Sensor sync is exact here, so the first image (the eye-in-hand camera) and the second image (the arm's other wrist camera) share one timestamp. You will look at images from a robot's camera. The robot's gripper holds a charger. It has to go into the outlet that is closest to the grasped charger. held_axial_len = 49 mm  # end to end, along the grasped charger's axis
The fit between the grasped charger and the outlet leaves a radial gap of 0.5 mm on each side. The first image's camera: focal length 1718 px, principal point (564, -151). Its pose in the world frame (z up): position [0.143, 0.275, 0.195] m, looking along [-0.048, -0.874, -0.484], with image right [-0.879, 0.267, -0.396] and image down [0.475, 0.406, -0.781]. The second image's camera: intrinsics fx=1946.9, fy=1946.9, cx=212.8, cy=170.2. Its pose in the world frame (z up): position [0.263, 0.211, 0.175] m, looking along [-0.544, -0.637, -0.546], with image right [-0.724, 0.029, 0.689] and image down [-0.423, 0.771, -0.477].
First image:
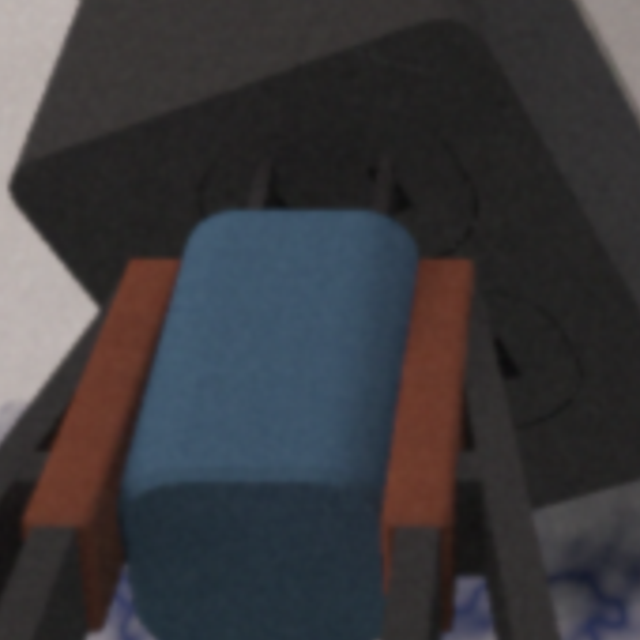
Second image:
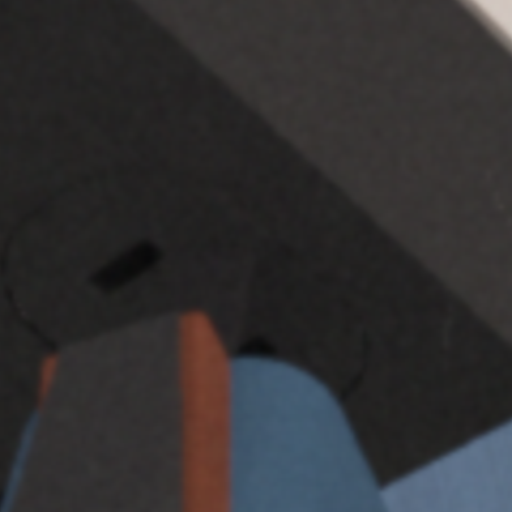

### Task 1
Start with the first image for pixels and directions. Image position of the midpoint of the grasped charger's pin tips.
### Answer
(329, 177)

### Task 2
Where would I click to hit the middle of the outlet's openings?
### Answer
(338, 206)

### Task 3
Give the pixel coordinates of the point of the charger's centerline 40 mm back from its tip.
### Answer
(274, 481)

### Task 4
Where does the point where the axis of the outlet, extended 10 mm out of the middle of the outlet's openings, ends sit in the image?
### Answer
(328, 273)

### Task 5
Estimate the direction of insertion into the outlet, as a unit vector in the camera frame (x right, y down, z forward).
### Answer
[-0.01, -0.52, 0.85]

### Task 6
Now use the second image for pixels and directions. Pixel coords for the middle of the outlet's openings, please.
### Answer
(183, 315)

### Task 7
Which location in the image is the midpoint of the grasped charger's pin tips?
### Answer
(244, 315)

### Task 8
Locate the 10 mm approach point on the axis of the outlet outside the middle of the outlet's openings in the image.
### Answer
(158, 403)

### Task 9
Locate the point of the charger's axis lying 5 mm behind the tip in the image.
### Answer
(235, 358)

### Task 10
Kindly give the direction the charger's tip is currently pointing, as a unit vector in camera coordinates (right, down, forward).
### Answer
[0.15, -0.61, 0.78]

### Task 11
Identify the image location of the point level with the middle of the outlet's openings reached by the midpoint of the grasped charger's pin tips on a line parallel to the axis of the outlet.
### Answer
(248, 299)

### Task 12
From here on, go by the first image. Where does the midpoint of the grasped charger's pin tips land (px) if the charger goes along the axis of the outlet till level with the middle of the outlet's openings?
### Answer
(331, 165)

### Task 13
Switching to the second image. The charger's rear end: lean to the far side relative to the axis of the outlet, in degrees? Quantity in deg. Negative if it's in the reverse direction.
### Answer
-1

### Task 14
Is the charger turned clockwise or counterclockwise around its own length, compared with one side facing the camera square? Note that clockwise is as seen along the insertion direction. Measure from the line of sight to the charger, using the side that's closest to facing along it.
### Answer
counterclockwise

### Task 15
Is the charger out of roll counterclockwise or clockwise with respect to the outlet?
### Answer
clockwise

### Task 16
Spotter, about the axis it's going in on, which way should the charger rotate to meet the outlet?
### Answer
Counterclockwise

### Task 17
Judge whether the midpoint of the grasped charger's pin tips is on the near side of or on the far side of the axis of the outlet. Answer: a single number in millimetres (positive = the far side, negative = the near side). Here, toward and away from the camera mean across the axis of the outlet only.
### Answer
-3.5

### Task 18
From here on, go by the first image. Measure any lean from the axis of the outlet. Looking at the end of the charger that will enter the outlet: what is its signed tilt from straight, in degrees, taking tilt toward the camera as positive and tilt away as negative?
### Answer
-2°
